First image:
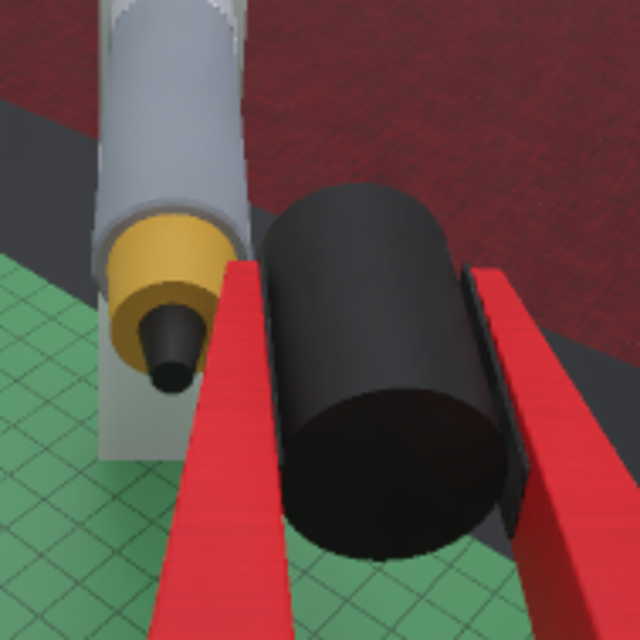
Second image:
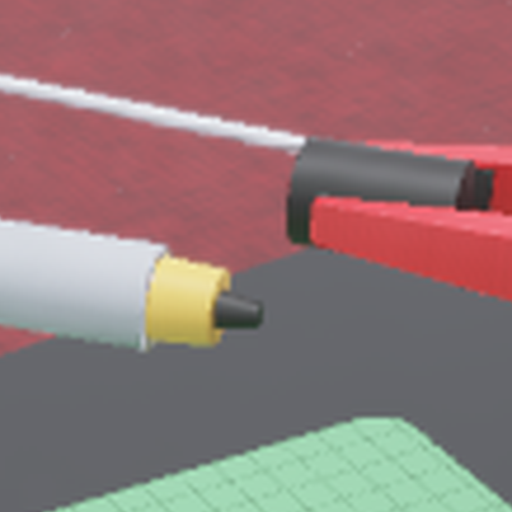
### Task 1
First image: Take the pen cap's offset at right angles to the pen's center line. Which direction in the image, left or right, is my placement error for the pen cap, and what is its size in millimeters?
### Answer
Right, 20 mm

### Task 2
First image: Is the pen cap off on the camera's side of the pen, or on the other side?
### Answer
the camera's side

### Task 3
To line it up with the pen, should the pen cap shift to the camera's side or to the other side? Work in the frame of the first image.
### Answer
the other side
